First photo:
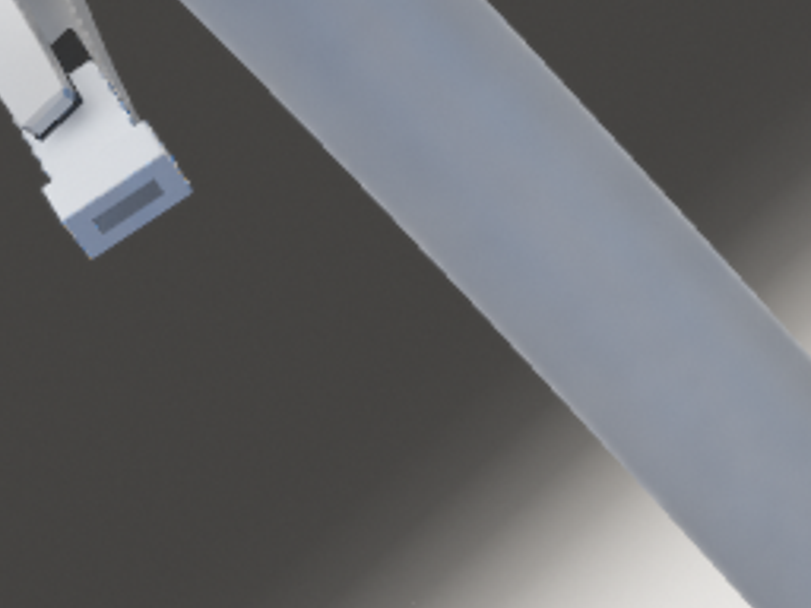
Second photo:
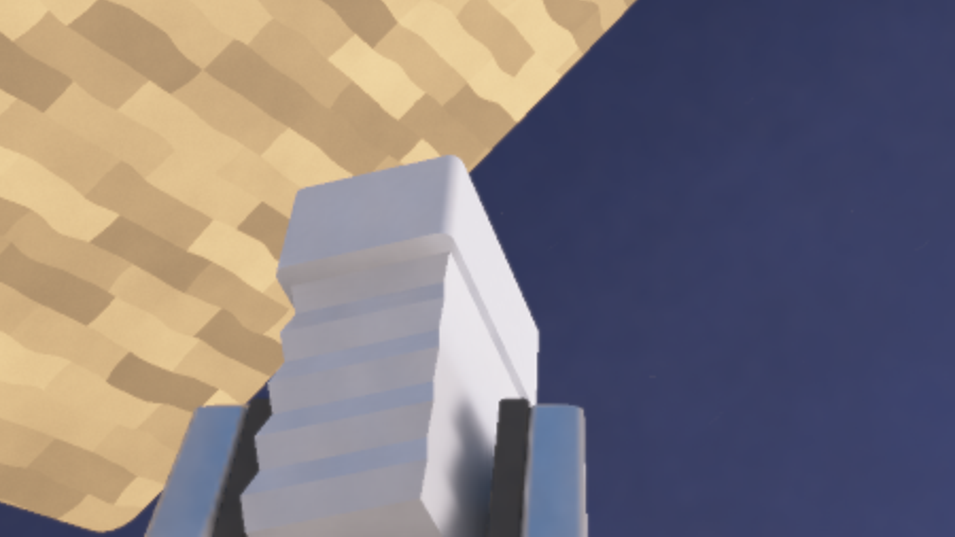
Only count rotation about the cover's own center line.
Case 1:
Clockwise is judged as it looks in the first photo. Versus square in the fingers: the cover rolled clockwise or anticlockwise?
clockwise
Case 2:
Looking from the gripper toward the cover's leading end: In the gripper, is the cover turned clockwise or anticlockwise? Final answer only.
anticlockwise
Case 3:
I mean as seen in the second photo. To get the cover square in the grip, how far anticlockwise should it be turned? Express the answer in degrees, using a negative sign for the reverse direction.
-15
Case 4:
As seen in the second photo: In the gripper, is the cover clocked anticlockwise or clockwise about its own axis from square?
anticlockwise
